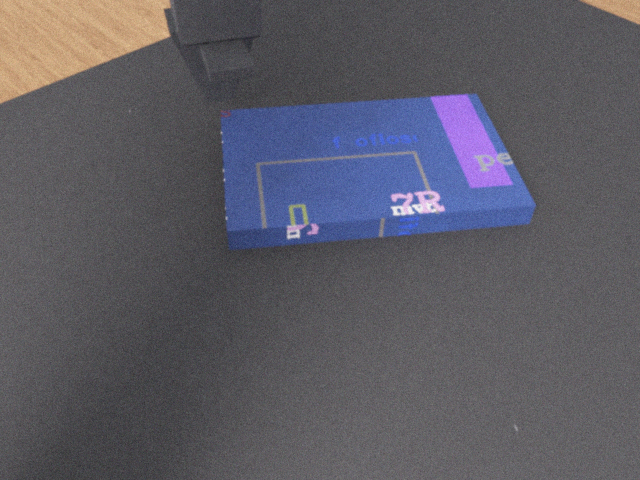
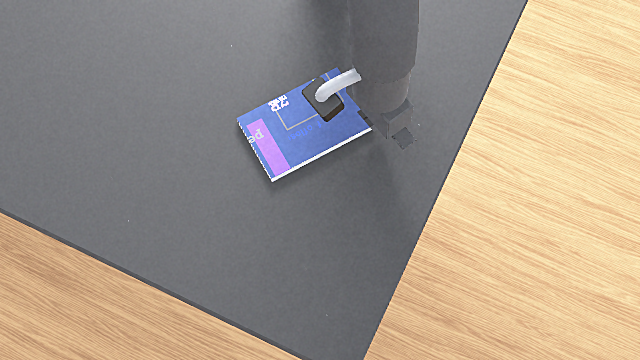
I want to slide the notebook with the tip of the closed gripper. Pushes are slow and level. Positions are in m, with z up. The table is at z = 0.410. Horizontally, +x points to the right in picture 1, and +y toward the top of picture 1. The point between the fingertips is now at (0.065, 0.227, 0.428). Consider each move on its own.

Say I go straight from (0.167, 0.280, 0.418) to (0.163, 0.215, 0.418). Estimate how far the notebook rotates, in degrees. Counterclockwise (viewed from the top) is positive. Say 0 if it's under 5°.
-6

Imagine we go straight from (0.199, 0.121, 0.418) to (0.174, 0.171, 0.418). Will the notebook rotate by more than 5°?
Yes.

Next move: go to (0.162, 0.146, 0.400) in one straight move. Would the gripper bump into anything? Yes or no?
Yes

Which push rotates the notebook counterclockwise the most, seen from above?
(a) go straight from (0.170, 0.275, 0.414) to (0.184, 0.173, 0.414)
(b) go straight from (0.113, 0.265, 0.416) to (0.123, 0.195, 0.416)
(b)

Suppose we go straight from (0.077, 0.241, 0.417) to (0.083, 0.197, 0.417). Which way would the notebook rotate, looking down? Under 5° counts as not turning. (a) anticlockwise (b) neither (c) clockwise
a

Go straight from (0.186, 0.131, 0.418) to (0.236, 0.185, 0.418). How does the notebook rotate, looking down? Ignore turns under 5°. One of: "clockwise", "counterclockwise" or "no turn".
counterclockwise

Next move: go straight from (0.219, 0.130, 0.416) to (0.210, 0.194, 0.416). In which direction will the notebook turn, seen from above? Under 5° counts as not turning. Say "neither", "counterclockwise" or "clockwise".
counterclockwise

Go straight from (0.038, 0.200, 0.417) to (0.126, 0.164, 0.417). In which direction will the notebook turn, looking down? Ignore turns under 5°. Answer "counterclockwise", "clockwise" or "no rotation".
counterclockwise

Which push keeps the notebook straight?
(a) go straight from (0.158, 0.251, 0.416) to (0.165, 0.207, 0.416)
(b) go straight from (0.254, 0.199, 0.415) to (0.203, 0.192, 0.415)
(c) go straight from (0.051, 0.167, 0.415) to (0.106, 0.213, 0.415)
(b)
